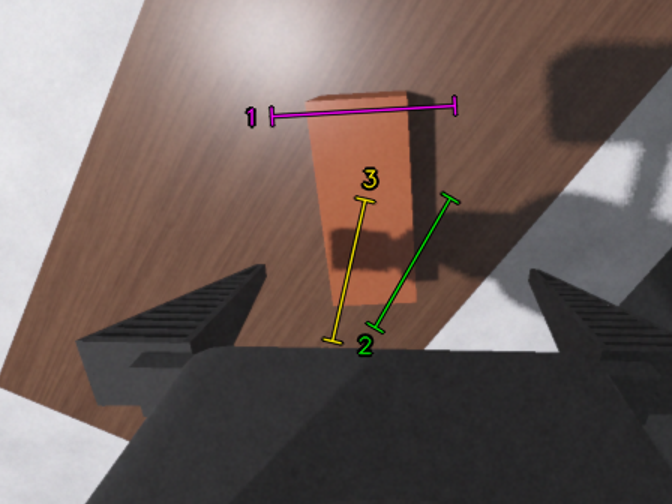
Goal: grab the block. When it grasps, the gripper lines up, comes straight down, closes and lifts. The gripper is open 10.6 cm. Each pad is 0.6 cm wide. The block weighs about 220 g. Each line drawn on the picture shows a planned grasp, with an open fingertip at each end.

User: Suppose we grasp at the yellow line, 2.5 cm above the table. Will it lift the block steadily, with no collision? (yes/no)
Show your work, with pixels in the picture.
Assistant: Open fingertips: (332, 341) and (365, 199)
Way in: a finger hits the block at (358, 202).
Answer: no
